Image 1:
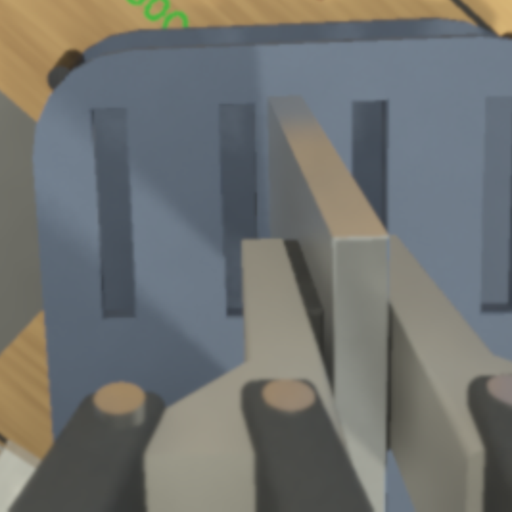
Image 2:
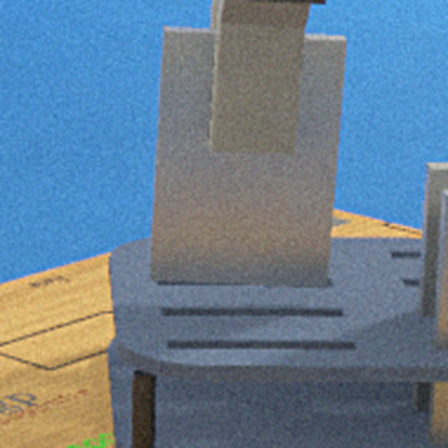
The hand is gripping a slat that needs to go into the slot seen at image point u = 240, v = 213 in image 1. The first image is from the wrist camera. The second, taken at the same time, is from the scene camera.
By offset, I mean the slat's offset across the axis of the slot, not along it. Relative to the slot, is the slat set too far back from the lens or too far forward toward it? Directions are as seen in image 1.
Too far forward toward the lens, 1.1 mm.
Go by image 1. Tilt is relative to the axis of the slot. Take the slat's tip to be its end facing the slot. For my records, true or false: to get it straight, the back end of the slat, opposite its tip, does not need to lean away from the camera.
True
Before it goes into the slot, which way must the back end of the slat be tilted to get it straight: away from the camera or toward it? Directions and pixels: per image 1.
The back end must be tilted 2° toward the camera.
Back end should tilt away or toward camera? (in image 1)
toward
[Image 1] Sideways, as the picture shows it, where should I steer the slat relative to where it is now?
Further left
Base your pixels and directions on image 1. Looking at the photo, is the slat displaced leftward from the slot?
No
